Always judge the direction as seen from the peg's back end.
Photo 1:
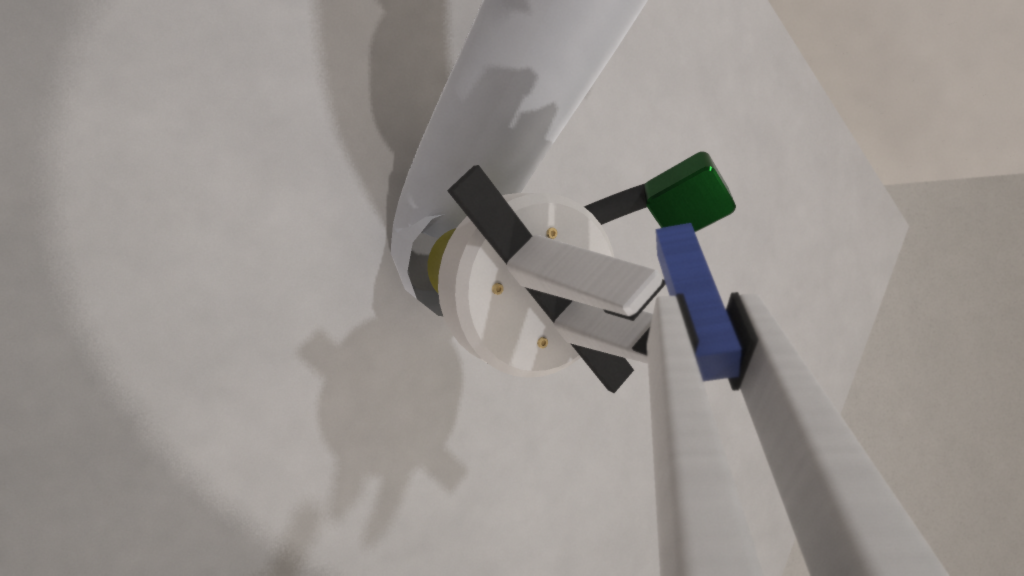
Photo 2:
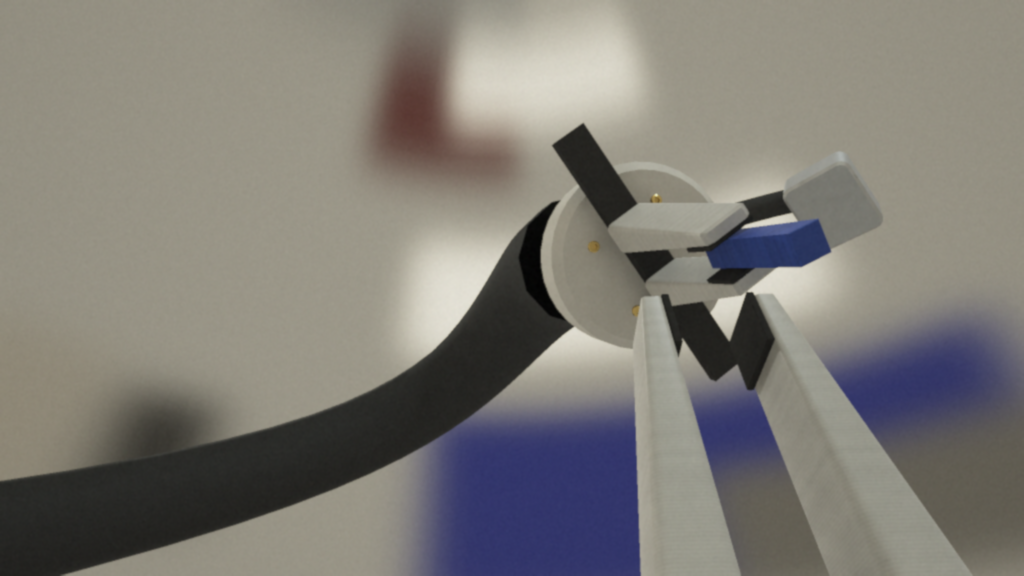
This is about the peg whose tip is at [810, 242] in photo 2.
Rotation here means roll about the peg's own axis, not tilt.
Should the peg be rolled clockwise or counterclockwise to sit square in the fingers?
Clockwise
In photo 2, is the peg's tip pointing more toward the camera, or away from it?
Toward
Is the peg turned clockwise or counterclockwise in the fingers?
Counterclockwise
